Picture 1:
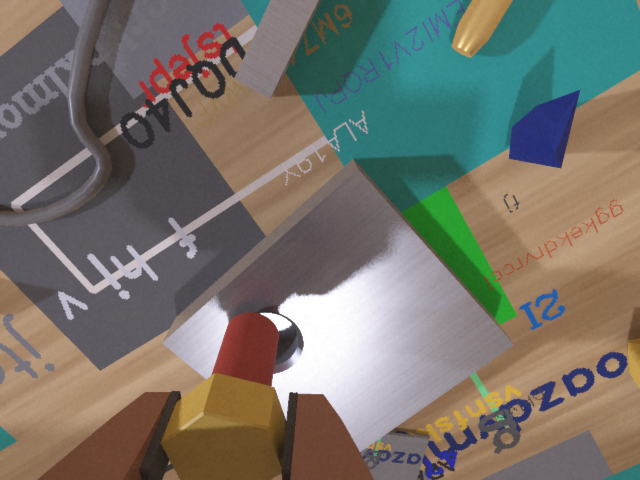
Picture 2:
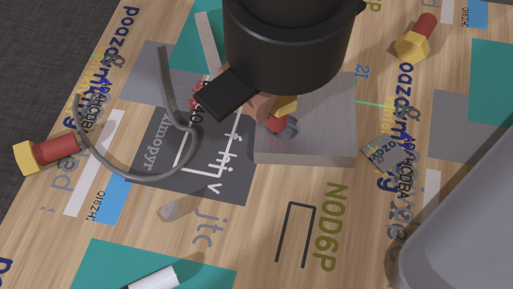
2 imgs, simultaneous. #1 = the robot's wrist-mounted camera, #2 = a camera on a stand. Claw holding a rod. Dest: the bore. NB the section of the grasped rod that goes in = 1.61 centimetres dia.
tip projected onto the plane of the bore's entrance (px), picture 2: x=276, y=125
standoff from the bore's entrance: 3.2 mm
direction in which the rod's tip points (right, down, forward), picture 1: [0.01, -0.44, 0.90]
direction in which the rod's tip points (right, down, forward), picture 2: [-0.02, 0.47, 0.88]
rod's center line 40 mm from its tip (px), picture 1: x=226, y=446
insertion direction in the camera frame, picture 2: [0.03, 0.54, 0.84]
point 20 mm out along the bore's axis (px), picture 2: x=285, y=111
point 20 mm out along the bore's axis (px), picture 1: x=259, y=384
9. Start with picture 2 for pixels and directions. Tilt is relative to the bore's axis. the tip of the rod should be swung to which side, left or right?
right
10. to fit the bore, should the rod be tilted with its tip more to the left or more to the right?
right
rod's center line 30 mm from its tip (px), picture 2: x=278, y=102
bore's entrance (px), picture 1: x=266, y=343
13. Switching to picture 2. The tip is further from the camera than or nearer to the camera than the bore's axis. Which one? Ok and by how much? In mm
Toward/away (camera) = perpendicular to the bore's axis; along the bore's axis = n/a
further, 1.1 mm
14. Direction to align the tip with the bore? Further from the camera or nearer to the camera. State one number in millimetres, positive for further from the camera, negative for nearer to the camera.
-1.1
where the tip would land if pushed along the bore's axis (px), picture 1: x=253, y=328
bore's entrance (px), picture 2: x=285, y=127
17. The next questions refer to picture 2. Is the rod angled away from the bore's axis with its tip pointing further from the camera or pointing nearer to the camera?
further
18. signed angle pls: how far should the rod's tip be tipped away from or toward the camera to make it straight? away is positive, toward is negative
-5°
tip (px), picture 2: x=276, y=123
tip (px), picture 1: x=252, y=334
